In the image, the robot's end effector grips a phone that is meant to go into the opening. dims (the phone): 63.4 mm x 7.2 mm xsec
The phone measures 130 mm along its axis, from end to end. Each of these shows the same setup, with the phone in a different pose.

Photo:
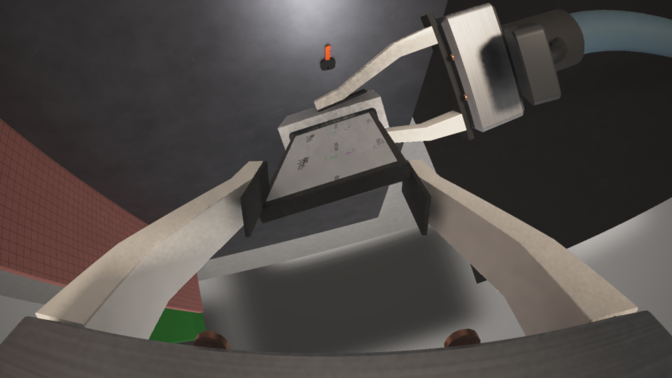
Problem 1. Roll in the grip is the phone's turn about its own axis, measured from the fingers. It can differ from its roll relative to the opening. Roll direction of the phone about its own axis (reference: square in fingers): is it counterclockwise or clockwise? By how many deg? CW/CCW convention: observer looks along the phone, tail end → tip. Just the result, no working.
18° counterclockwise
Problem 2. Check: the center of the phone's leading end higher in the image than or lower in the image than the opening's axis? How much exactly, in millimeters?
0.3 mm lower
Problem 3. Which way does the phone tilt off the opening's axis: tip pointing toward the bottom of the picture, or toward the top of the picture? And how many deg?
0°
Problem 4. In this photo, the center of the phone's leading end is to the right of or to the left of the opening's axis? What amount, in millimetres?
0.1 mm right
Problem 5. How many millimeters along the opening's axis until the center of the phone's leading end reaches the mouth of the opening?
Hard to tell from nearly end-on: about 0 to 5 mm. A side view would help.

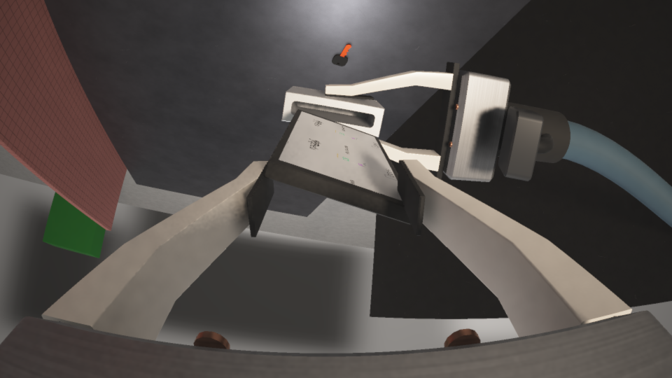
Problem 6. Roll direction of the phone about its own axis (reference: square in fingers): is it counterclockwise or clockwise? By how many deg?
20° clockwise
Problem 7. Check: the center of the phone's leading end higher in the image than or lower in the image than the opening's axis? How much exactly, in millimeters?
5.9 mm lower
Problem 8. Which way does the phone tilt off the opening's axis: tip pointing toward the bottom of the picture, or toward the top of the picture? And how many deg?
0°
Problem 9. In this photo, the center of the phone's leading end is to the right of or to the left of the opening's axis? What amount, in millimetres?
2.6 mm right
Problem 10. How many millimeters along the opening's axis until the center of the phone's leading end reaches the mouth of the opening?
Hard to tell from nearly end-on: about 0 to 29 mm. A side view would help.

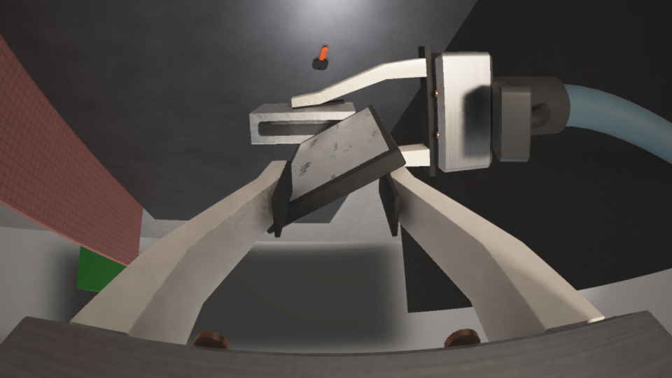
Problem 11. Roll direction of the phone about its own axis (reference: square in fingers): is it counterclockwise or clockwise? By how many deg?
29° counterclockwise
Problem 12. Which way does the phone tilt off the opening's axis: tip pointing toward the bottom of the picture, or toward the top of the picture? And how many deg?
0°
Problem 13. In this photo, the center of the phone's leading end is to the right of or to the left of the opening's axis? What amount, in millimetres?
25.7 mm right
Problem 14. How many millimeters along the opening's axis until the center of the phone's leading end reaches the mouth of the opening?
Hard to tell from nearly end-on: about 0 to 8 mm. A side view would help.

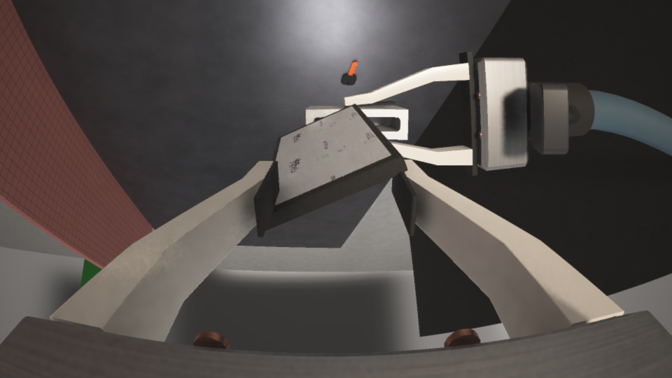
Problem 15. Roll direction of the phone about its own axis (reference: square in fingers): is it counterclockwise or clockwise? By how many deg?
23° counterclockwise
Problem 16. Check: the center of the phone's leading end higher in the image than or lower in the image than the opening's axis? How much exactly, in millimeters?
1.0 mm higher
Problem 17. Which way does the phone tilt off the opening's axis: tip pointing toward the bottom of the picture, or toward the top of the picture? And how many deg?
6° up
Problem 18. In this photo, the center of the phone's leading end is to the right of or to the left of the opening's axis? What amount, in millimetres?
29.9 mm left
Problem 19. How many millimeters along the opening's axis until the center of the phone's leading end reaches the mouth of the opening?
Hard to tell from nearly end-on: about 0 to 18 mm. A side view would help.

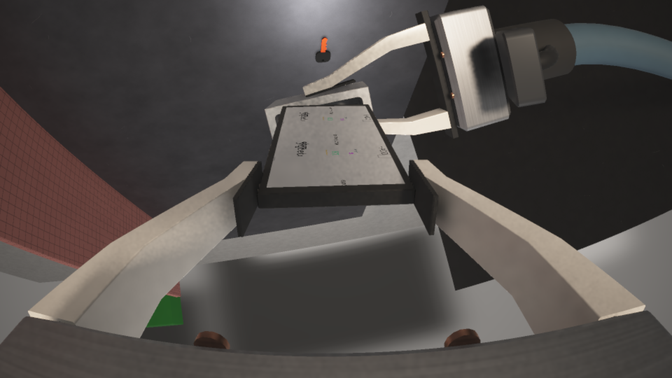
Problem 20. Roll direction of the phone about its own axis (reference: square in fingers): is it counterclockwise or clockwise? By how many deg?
0°
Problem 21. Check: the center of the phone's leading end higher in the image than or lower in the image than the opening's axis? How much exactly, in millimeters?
3.8 mm higher
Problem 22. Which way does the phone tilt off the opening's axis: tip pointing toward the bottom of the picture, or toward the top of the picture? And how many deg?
7° up
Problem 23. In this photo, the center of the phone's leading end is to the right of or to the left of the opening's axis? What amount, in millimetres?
5.3 mm right
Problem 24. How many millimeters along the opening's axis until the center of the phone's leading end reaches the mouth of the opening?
Hard to tell from nearly end-on: about 0 to 13 mm. A side view would help.

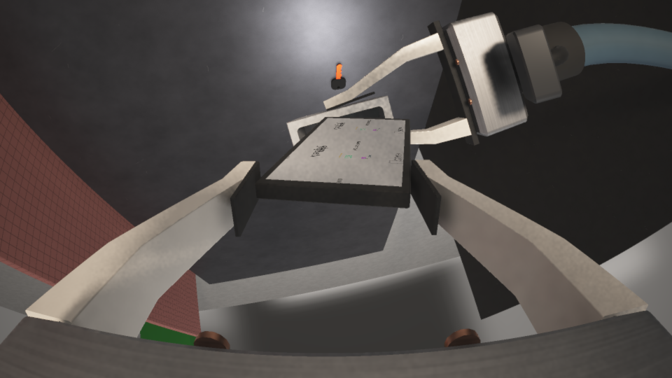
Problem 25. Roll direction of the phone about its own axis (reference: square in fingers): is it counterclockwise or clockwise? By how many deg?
1° counterclockwise
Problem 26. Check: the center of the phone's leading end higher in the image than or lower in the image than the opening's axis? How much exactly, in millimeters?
2.2 mm higher
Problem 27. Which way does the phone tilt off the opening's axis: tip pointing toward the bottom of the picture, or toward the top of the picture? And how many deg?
9° up
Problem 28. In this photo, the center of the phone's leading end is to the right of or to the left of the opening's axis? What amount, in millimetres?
19.1 mm right
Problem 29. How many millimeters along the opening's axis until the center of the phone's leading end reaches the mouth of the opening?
Hard to tell from nearly end-on: about 0 to 15 mm. A side view would help.
